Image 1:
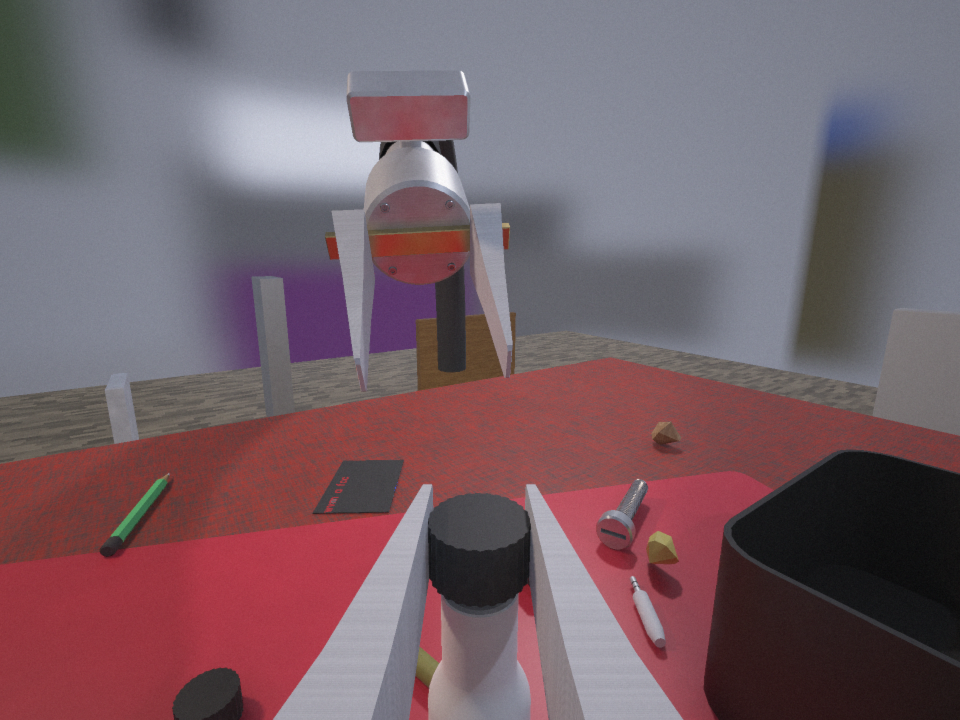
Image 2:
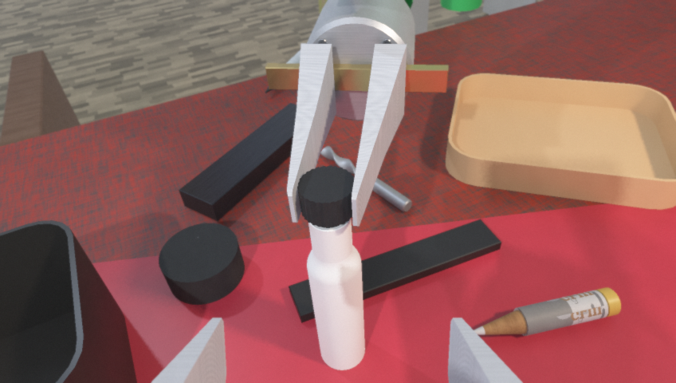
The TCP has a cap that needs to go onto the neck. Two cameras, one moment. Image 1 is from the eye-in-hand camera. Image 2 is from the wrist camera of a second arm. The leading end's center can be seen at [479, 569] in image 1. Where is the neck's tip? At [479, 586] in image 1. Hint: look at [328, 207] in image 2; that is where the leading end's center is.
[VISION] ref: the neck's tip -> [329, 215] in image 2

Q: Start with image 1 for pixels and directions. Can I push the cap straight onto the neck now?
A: Yes. It's lined up and straight, so slide it straight on.
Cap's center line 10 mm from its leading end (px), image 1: [479, 530]
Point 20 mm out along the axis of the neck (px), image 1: [479, 507]
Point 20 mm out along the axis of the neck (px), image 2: [325, 178]
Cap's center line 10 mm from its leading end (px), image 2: [326, 189]
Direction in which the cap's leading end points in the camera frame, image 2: [0.06, 0.75, 0.65]
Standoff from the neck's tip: 4.4 mm
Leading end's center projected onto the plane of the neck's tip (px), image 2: [329, 215]
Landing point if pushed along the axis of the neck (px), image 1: [478, 586]
